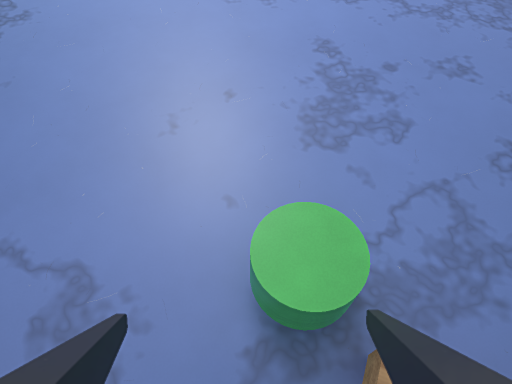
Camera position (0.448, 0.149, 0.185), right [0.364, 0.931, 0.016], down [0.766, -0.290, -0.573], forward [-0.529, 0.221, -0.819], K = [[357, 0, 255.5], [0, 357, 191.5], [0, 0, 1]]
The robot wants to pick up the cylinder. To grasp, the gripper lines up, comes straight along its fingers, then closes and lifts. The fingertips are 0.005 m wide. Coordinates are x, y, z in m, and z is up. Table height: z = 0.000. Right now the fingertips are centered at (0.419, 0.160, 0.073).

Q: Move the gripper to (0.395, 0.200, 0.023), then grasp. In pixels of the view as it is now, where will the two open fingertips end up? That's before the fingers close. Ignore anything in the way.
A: (233, 271) and (384, 269)

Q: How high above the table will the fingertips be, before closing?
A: 0.023 m

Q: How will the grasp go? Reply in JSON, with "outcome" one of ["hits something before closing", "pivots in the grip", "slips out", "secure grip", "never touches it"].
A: {"outcome": "secure grip"}

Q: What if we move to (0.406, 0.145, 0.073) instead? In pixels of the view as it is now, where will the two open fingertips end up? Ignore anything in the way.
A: (73, 299) and (305, 295)

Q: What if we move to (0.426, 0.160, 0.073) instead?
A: (132, 346) and (380, 342)

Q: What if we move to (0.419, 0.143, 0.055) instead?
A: (89, 354) and (308, 350)

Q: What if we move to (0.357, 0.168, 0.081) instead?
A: (116, 152) and (306, 151)

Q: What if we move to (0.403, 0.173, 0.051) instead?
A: (170, 284) and (359, 281)

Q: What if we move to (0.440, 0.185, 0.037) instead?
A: (233, 377) and (429, 373)
